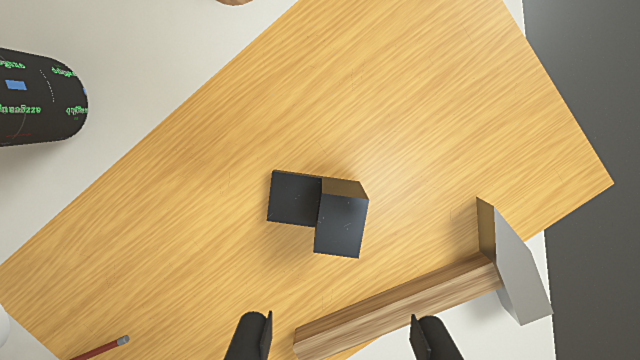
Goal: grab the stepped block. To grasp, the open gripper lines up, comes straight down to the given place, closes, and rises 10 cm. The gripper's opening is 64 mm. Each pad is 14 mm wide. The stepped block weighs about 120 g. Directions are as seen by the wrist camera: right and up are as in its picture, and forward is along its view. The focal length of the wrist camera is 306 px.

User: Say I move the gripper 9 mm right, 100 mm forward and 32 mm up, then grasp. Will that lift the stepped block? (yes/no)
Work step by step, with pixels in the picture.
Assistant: Open fingertips: (303, 224) and (383, 226)
Their height above the table: 57 mm
Way in: clear.
The fingers overlap it by 7 mm from their tips.
Width at the pads: 37 mm
Once gripped, the pads press on it about 5° from head-on.
Weight: about 120 g
Center of mass: (330, 210), 8 mm horizontally from the middle of where it's gripped
The pads can hold that.
Answer: yes
